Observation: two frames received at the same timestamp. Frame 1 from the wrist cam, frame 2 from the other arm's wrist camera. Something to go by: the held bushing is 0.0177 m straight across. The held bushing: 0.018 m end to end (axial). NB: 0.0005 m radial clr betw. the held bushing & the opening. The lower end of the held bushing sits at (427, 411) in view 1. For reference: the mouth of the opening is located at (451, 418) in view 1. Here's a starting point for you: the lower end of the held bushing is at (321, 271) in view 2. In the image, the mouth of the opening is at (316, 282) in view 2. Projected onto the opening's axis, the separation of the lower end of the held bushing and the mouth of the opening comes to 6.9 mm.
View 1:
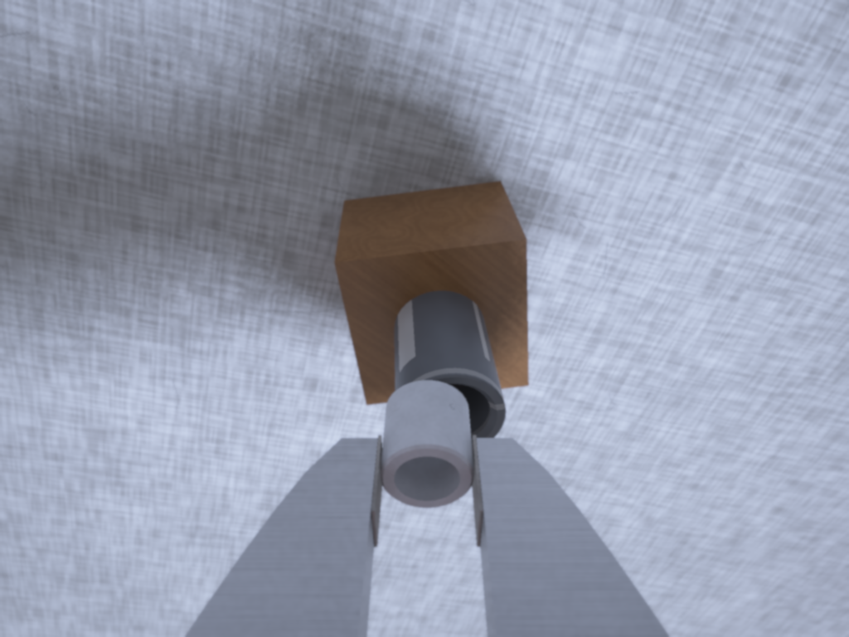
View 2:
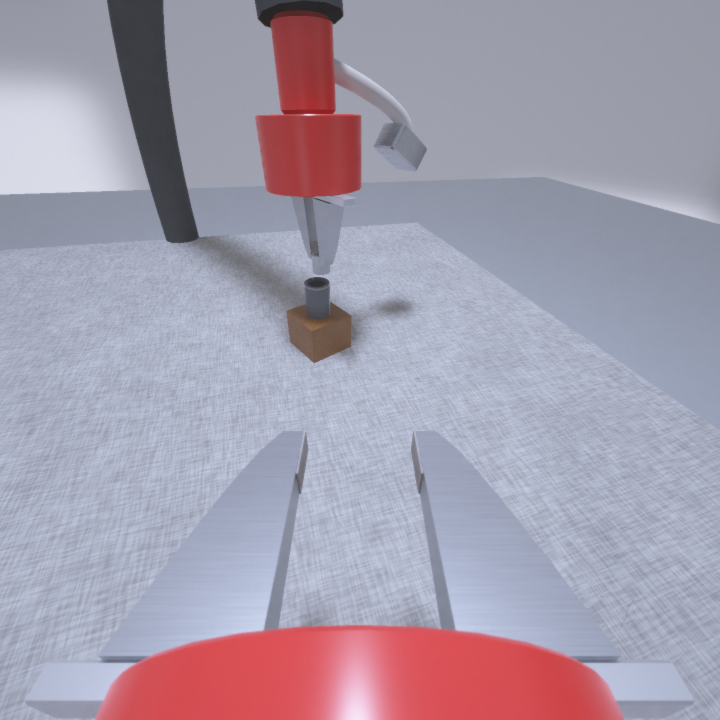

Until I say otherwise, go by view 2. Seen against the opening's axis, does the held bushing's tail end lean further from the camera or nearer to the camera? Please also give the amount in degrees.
3° further
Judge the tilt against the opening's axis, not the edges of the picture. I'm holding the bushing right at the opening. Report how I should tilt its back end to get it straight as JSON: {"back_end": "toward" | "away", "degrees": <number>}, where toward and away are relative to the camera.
{"back_end": "toward", "degrees": 3}
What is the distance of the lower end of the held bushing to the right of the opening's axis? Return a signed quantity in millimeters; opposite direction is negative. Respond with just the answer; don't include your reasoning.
5.3
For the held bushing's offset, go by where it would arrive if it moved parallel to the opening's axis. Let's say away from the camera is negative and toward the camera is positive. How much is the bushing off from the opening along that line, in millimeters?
-9.4 mm
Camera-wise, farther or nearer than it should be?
Farther
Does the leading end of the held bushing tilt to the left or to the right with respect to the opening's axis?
right
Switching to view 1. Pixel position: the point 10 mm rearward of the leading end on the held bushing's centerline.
(427, 447)
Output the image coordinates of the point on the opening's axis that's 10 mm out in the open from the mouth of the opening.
(455, 451)
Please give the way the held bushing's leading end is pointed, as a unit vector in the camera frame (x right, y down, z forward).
[0.00, -0.56, 0.83]
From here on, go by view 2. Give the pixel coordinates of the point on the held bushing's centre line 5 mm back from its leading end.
(321, 266)
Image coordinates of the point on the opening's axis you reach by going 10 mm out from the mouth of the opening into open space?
(316, 272)
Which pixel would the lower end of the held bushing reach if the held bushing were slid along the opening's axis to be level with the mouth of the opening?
(321, 278)
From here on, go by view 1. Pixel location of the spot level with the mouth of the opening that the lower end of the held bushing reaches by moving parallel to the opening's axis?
(425, 390)
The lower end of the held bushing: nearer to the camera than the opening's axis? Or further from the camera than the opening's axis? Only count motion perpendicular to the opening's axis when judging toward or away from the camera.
nearer
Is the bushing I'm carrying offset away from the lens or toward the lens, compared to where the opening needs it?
It's offset toward the lens.
